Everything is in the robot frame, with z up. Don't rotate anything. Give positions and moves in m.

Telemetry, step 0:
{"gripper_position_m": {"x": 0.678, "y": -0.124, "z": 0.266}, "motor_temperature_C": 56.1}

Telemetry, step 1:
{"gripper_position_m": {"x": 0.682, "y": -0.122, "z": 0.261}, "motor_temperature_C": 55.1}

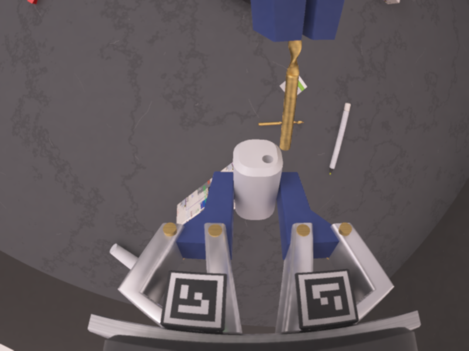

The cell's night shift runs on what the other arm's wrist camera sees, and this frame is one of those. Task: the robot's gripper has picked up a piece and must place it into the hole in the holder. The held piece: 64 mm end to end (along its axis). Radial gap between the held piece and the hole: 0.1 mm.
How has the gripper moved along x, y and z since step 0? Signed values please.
{"x": 0.004, "y": 0.002, "z": -0.005}
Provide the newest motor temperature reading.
55.1 C
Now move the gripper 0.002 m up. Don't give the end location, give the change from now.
{"x": 0.000, "y": 0.000, "z": 0.002}
